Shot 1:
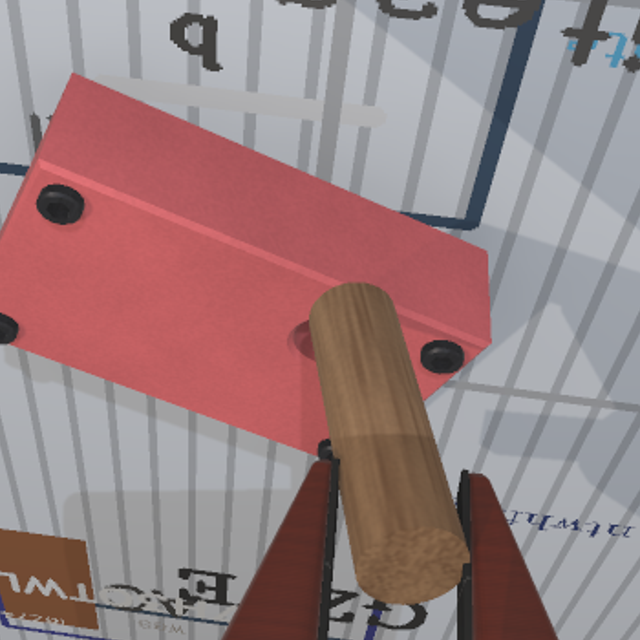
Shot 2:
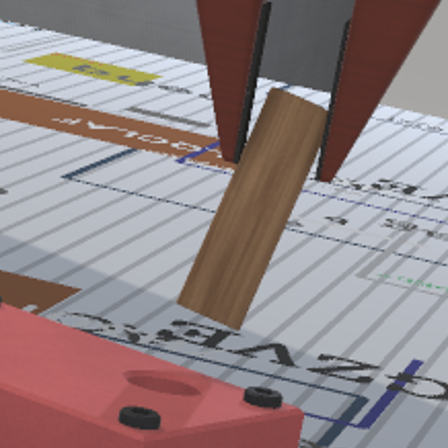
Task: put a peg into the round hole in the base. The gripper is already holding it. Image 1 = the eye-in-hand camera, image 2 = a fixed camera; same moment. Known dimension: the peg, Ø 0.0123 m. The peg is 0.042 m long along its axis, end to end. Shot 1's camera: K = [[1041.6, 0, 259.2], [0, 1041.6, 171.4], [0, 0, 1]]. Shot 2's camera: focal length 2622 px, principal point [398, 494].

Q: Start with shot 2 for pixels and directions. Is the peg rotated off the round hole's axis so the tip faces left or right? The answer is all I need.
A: left

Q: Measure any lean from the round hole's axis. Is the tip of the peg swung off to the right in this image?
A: No.

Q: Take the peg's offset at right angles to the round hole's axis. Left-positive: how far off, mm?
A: -5.2 mm

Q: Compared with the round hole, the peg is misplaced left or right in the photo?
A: Right

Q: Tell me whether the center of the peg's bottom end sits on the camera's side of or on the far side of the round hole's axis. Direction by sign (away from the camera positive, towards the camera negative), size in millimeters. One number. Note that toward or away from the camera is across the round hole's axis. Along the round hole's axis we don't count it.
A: 18.5

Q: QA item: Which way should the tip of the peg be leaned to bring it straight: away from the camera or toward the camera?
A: The tip should be leaned 12° away from the camera.

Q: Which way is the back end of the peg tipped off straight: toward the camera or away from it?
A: The back end is tipped away from the camera.
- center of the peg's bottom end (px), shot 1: [352, 317]
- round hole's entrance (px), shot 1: [333, 346]
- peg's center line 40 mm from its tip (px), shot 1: [408, 550]
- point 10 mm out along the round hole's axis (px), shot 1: [328, 399]
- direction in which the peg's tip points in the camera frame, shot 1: [-0.08, -0.51, 0.86]
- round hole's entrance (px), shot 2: [164, 382]
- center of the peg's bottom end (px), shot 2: [207, 317]
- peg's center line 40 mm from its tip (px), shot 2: [297, 112]
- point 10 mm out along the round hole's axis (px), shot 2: [175, 327]
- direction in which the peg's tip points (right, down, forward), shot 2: [-0.40, 0.91, 0.03]
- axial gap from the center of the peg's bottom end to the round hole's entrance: 8.7 mm
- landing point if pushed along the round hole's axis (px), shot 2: [198, 363]
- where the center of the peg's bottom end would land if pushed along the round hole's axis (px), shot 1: [355, 270]
